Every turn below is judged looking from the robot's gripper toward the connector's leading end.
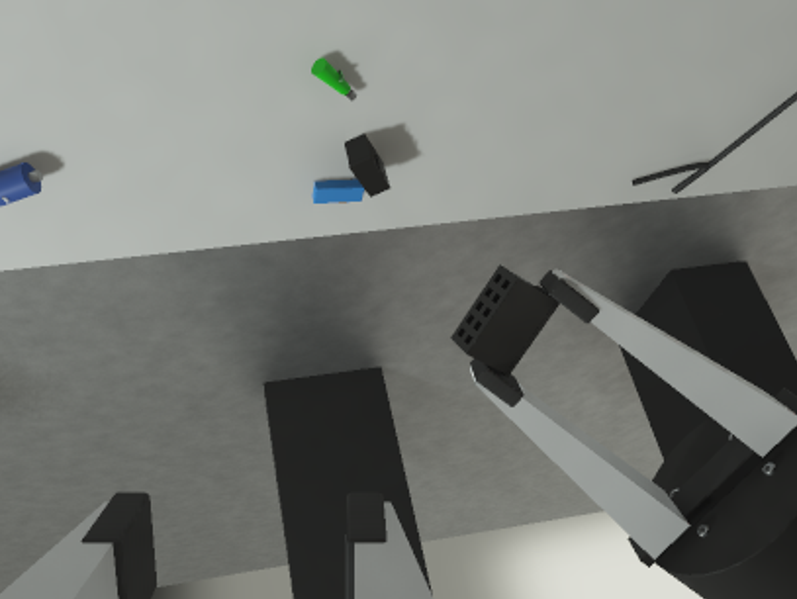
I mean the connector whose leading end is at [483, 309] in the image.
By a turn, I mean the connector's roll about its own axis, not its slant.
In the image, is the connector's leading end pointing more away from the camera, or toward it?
toward
